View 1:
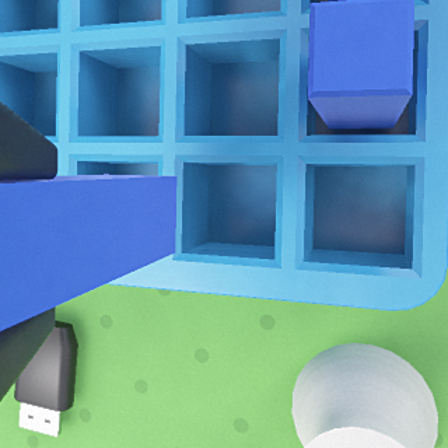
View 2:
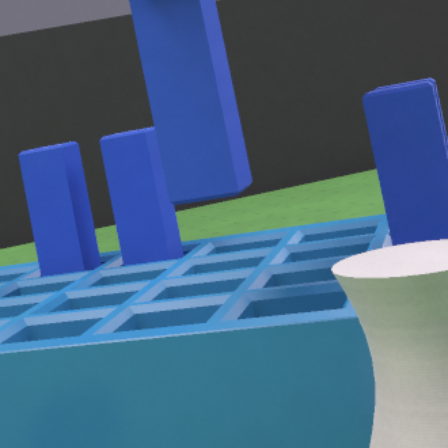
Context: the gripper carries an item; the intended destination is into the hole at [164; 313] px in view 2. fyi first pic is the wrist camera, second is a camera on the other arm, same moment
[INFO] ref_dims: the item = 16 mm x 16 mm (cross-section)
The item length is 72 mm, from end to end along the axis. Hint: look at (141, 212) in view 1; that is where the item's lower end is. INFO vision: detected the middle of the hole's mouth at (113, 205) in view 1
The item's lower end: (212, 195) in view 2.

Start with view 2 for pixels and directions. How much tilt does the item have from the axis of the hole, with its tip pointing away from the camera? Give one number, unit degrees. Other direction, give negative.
1

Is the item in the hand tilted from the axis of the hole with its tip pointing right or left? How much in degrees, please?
0 degrees

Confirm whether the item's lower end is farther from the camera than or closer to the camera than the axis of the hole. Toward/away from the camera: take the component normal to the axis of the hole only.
Closer

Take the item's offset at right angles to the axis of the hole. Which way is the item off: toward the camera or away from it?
Toward the camera, 5 mm.

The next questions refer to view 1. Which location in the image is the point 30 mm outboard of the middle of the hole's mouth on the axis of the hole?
(61, 210)

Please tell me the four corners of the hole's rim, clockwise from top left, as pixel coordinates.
(74, 160), (156, 161), (154, 252), (72, 246)

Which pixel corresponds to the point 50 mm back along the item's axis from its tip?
(21, 236)

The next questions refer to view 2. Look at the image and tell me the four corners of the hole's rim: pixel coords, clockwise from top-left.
(102, 331), (133, 307), (223, 296), (200, 321)

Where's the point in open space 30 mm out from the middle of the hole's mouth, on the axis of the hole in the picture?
(139, 187)

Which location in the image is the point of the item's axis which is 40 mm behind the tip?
(178, 25)

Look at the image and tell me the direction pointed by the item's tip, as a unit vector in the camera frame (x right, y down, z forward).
[0.19, 0.98, -0.04]

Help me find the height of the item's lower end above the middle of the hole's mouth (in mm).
26 mm

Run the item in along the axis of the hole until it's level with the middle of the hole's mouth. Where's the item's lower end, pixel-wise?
(234, 306)

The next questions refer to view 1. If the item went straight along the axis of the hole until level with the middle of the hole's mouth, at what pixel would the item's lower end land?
(175, 207)

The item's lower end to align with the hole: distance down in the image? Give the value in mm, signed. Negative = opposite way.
-3

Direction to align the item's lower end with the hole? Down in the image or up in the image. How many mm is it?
Up, 3 mm
